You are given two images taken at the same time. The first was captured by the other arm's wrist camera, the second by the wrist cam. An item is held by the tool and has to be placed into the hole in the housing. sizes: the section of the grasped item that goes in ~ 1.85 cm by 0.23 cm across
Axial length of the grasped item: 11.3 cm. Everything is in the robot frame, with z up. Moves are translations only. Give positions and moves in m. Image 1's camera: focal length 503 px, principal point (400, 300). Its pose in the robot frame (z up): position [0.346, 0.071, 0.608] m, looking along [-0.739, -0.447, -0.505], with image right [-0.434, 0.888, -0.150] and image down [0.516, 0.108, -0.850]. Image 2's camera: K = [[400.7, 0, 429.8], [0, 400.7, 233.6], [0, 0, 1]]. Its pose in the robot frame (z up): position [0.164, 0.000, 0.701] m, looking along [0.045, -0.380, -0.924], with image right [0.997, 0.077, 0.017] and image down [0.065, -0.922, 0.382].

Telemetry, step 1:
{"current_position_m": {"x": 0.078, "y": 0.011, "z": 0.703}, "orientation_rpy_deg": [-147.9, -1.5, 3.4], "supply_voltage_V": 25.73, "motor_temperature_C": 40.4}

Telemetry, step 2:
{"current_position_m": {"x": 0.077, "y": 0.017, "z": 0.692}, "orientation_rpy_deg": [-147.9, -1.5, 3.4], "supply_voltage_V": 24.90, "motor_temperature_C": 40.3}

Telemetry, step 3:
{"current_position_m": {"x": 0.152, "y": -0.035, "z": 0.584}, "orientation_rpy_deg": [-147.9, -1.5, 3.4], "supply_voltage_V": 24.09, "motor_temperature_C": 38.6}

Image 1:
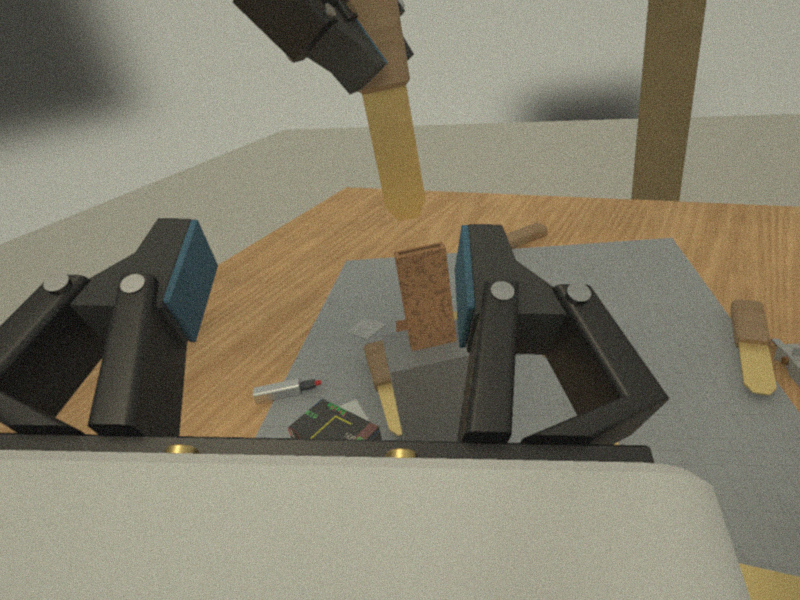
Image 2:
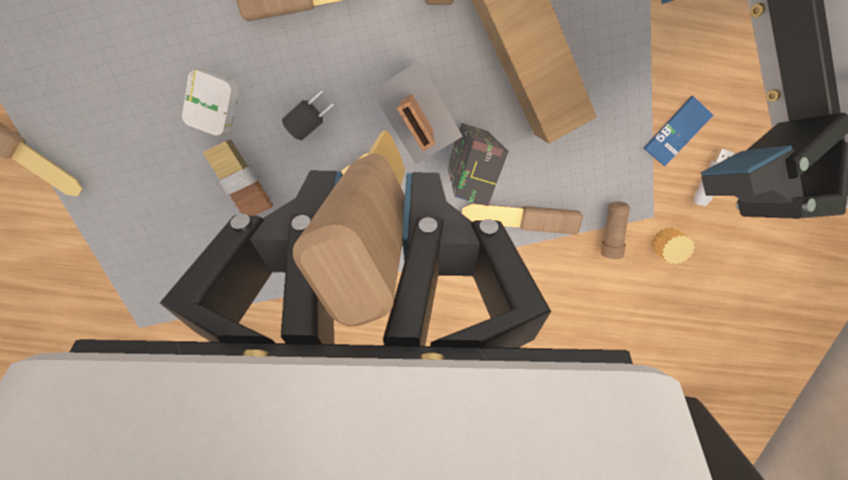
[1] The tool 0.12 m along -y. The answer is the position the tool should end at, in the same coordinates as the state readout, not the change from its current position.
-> {"x": 0.152, "y": -0.155, "z": 0.584}

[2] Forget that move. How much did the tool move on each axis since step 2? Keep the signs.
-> {"x": 0.075, "y": -0.052, "z": -0.108}
